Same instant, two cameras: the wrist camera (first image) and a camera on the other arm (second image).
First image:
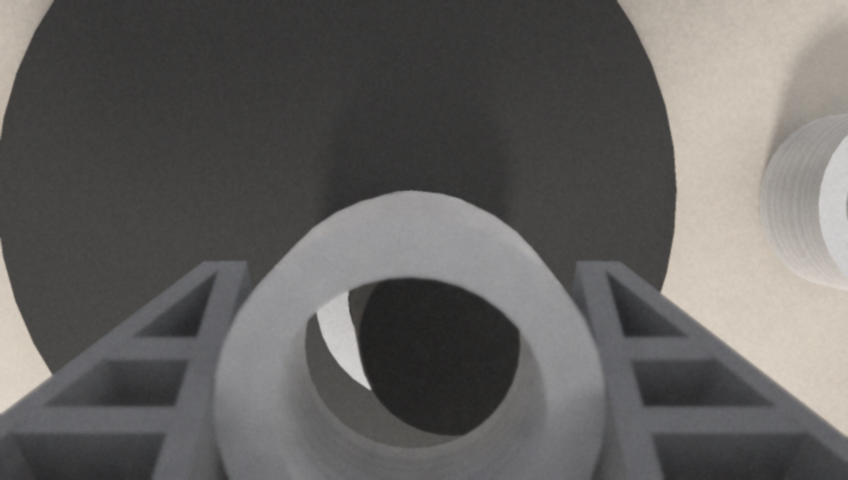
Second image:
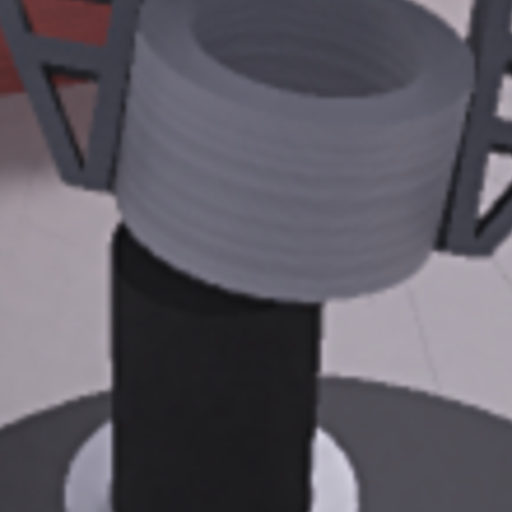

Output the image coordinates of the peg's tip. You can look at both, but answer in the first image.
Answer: (456, 339)

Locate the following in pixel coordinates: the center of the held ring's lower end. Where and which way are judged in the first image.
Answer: (412, 346)

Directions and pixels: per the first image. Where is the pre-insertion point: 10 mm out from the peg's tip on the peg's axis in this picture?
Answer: (472, 359)

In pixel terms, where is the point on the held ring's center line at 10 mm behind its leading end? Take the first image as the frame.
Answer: (411, 378)

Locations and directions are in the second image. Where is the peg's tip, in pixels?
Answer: (219, 247)

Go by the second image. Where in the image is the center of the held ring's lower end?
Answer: (275, 209)

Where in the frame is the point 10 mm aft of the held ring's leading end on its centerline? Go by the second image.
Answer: (293, 117)

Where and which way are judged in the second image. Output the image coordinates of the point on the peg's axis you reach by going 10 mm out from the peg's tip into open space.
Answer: (221, 161)

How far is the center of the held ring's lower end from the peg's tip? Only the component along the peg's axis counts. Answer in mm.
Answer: 5.4 mm

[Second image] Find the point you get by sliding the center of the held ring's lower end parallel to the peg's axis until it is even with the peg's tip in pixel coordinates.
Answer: (273, 254)

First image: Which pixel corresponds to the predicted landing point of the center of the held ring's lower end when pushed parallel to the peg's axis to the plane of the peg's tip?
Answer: (407, 336)

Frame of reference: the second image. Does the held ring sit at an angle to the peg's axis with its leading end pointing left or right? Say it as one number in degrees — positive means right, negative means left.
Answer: -7

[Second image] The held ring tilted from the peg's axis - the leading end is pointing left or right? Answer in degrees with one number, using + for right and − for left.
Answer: -7

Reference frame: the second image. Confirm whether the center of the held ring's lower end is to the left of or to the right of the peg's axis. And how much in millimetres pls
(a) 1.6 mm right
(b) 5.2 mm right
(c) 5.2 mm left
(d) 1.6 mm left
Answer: b

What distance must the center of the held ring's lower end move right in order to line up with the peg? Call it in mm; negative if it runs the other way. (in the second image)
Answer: -5.2

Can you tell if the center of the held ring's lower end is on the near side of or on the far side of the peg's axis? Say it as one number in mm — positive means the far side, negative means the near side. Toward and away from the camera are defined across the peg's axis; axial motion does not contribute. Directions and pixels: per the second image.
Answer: -0.9

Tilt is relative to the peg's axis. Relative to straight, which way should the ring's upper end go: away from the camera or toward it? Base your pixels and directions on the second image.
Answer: Its upper end should go toward the camera.
